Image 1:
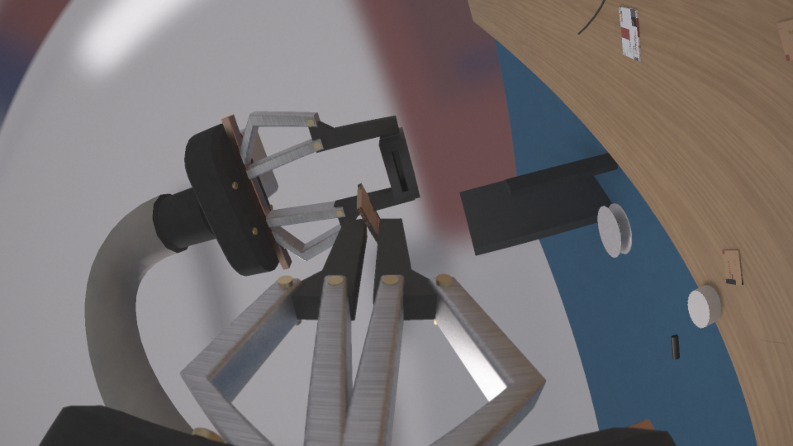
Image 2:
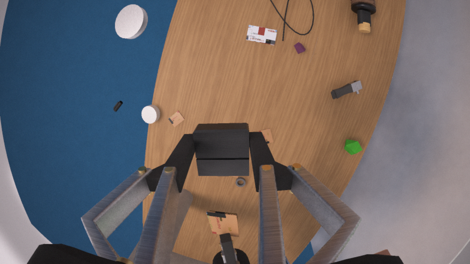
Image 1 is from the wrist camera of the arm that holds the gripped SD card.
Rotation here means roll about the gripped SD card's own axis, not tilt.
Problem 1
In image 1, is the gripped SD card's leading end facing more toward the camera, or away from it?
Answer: away
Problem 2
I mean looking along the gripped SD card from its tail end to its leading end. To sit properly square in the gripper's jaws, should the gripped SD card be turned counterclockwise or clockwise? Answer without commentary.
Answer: clockwise
